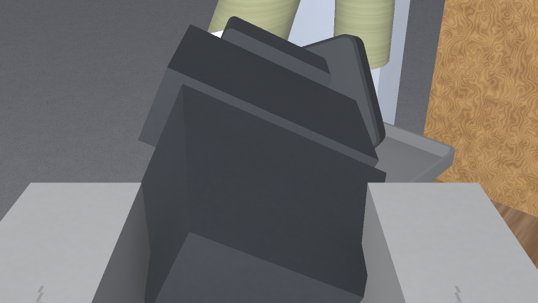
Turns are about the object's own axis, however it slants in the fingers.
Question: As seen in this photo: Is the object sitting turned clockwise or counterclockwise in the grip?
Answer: Clockwise

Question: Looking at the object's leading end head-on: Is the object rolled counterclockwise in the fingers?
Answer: Yes

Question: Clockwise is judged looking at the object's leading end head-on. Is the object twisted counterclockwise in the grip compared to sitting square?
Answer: Yes

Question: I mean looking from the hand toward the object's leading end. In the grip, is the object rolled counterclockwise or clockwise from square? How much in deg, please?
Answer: 25.4° clockwise
